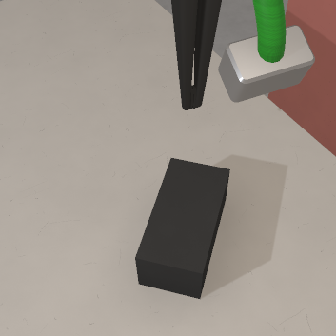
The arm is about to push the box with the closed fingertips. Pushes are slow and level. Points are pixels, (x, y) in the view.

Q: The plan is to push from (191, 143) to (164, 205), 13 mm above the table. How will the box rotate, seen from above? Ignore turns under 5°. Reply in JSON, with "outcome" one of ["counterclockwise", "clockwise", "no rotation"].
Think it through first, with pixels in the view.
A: In the view, it goes mostly down.
The center of mass is at (185, 225). Projected to the push's height, it's at (184, 230).
The push's line passes left of the center of mass.
Pushing down, left of the center of mass, turns it counterclockwise.
Answer: {"outcome": "counterclockwise"}
